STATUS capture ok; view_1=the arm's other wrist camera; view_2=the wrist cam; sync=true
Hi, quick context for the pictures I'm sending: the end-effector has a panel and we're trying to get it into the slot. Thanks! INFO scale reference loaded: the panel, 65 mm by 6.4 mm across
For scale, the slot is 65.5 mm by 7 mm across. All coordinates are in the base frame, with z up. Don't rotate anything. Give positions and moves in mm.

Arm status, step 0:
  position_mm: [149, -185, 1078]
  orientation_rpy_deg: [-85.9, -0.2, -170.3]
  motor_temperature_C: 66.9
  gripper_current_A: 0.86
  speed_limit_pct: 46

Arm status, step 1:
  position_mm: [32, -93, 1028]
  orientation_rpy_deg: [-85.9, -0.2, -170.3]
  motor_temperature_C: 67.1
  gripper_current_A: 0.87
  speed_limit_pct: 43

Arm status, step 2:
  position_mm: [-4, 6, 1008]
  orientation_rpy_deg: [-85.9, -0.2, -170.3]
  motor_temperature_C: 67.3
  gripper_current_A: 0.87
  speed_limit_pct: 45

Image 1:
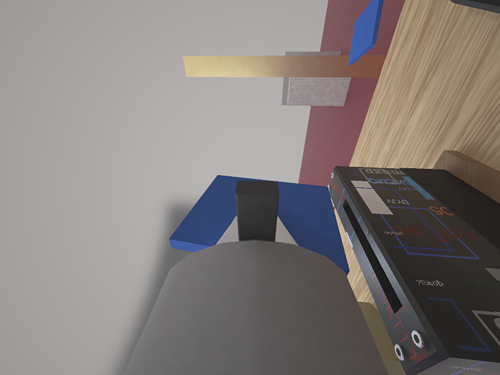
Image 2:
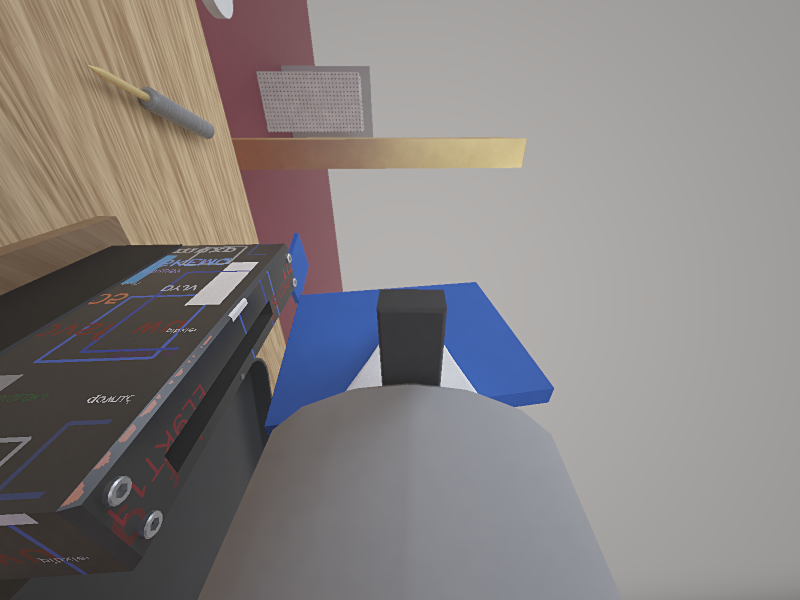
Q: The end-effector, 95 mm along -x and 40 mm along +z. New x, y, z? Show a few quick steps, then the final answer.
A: Now at [-4, 6, 1008]
Move by [-95, 0, 40]
x: -4 - 95 = -99
y: 6 + 0 = 6
z: 1008 + 40 = 1048
So: [-99, 6, 1048]

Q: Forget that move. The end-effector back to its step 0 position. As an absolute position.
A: [149, -185, 1078]

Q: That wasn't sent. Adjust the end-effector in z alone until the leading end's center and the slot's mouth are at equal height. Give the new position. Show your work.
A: Now at [-4, 6, 1008]
Move by [0, 0, -13]
x: -4 + 0 = -4
y: 6 + 0 = 6
z: 1008 - 13 = 995
So: [-4, 6, 995]
